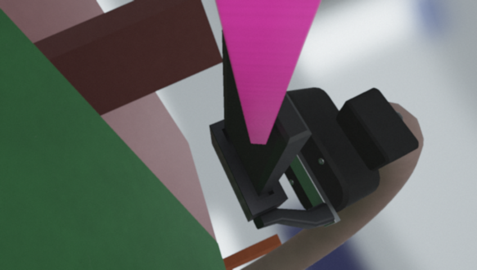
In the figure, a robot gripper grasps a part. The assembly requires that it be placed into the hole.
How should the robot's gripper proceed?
It's lined up and straight, so slide it straight in.
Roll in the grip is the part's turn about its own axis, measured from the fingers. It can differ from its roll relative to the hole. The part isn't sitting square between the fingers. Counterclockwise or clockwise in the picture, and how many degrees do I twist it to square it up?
Clockwise, 30°
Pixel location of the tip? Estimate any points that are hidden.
[246, 158]
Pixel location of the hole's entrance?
[246, 159]
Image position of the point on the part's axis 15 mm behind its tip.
[248, 150]
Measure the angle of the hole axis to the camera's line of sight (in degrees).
18°
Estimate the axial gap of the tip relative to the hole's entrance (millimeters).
4 mm
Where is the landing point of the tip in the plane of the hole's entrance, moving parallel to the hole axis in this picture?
[246, 160]
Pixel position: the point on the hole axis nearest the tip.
[247, 157]
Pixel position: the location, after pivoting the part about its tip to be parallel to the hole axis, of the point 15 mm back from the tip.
[248, 150]
